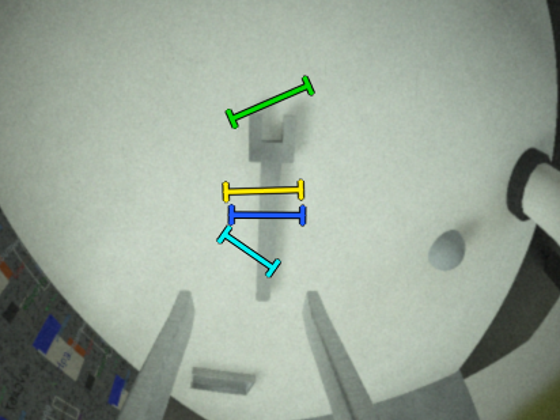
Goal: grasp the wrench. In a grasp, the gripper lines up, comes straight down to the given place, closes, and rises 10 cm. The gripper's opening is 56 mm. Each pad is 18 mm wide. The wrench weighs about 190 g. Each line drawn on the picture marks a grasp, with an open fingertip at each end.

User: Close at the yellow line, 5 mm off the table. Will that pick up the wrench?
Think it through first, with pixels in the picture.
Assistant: Open fingertips: (225, 191) and (300, 189)
Way in: clear.
The fingers overlap it by 4 mm from their tips.
Width at the pads: 14 mm
Once gripped, the pads press on it head-on.
Weight: about 190 g
Center of mass: (267, 216), 22 mm horizontally from the middle of where it's gripped
The pads can hold that.
Answer: Yes
